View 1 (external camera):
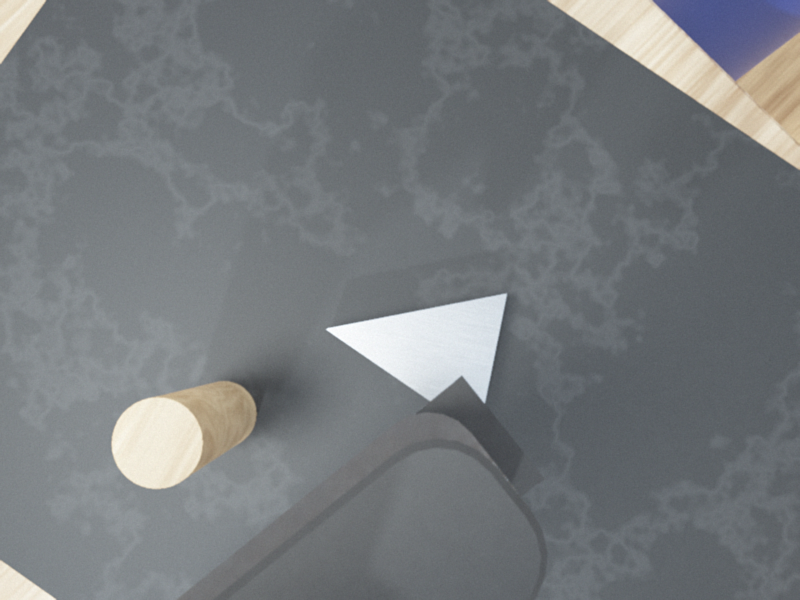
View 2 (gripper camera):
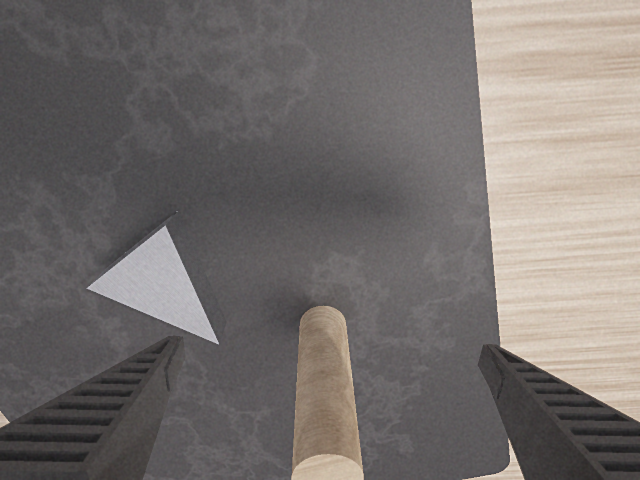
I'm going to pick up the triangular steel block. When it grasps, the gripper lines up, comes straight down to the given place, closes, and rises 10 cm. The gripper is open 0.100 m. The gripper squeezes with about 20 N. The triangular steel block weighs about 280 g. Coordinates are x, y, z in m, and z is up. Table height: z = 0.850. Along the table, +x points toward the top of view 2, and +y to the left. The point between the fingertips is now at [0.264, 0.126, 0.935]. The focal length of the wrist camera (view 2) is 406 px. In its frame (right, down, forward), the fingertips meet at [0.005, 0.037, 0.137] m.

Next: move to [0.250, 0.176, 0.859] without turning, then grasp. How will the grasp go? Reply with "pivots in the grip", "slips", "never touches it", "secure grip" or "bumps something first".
bumps something first

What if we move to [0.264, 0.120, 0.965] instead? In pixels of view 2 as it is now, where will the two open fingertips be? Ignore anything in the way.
[174, 420] and [541, 428]

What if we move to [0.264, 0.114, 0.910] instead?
[234, 304] and [487, 311]

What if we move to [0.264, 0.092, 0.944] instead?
[284, 366] and [595, 373]

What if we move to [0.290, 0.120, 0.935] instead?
[191, 278] and [512, 288]
